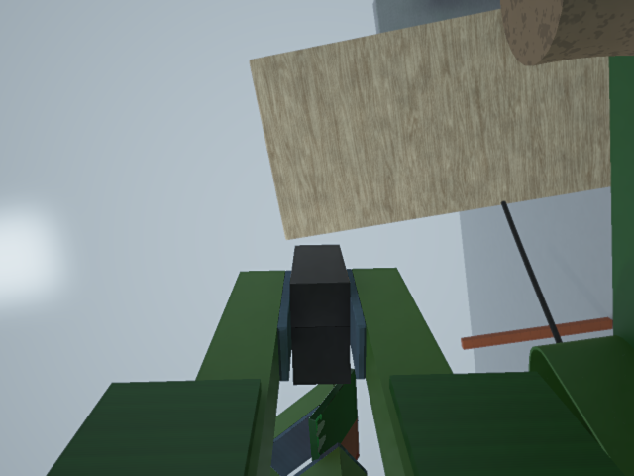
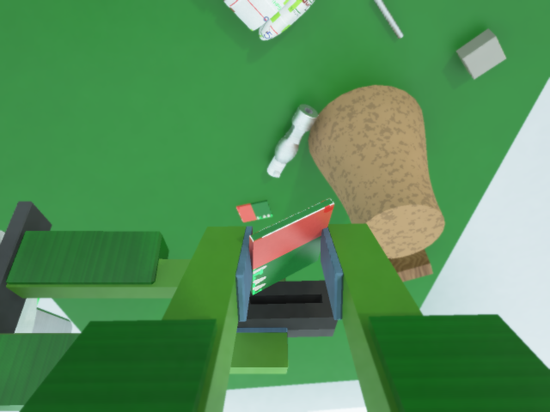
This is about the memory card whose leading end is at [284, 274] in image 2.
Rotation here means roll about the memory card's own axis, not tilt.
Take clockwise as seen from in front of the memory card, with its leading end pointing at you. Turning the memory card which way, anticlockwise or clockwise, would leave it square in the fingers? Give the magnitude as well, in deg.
Anticlockwise, 30 degrees
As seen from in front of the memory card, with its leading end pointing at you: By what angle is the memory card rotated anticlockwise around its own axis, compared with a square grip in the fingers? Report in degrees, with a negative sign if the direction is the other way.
-30
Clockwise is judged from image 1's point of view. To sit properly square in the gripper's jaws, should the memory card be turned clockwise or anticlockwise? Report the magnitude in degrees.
Anticlockwise, 30 degrees
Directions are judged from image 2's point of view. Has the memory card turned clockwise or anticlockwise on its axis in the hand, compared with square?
Anticlockwise
